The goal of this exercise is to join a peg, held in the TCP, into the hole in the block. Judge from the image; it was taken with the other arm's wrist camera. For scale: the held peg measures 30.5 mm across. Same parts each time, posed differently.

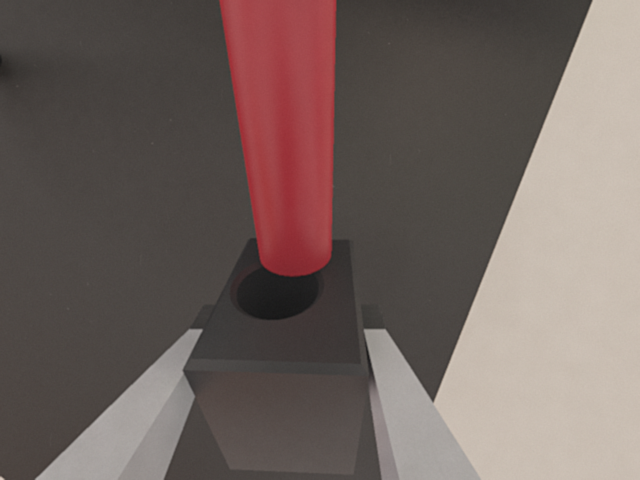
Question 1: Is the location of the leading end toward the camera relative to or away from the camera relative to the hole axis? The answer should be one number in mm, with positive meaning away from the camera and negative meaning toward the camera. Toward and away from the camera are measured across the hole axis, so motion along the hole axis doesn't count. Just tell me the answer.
16.4
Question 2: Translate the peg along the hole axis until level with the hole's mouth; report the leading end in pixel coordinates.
(296,257)
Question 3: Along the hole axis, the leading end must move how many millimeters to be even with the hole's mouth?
0.1 mm

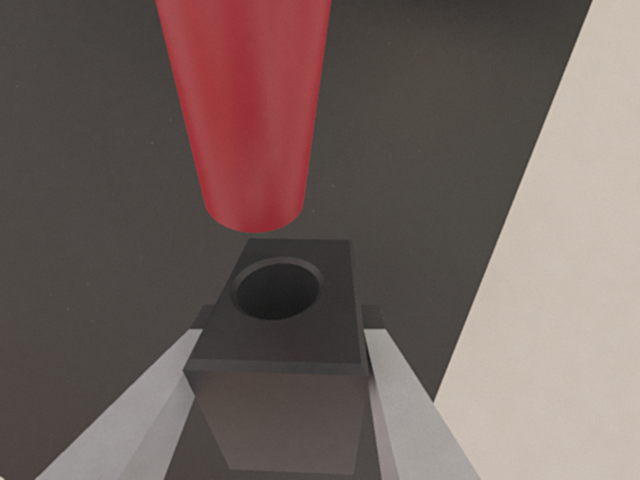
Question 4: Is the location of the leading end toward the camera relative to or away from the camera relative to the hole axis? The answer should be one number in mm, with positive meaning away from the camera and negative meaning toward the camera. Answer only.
4.1
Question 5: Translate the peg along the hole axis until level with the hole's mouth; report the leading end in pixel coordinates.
(267,278)
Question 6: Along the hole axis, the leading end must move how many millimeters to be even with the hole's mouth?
32.8 mm

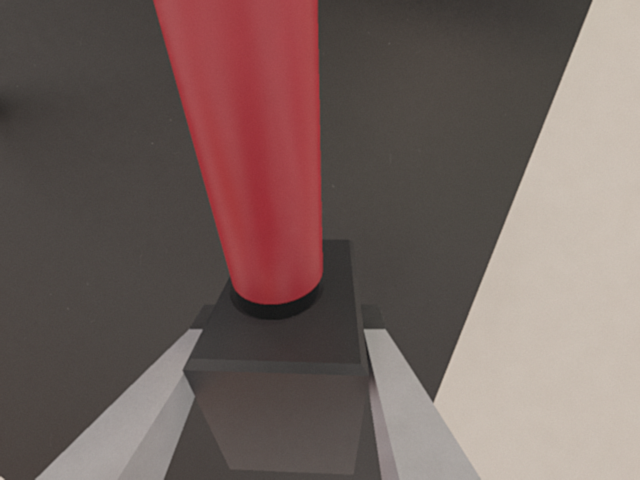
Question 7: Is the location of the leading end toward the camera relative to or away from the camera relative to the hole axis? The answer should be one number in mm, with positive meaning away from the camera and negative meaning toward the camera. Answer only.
-5.6
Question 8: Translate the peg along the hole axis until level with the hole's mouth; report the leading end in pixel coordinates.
(280,293)
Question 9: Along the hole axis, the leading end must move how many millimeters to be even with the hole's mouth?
9.0 mm
